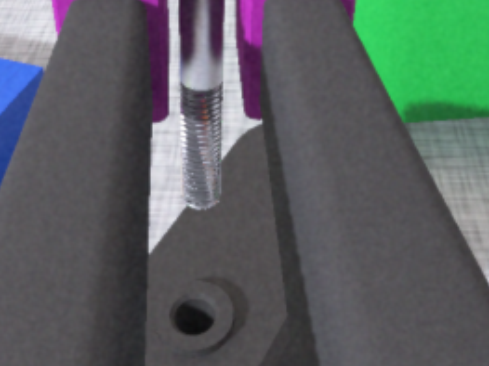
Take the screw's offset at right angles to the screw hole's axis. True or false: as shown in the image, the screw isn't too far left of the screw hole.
True
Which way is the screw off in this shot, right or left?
It's off to the right.
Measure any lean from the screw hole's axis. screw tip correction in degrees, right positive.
5
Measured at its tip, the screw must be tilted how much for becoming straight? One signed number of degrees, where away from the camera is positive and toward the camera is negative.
+2°
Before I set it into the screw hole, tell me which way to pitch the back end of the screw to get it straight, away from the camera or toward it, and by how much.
Toward the camera by 2°
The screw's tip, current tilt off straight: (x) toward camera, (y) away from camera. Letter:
x
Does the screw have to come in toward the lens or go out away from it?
out
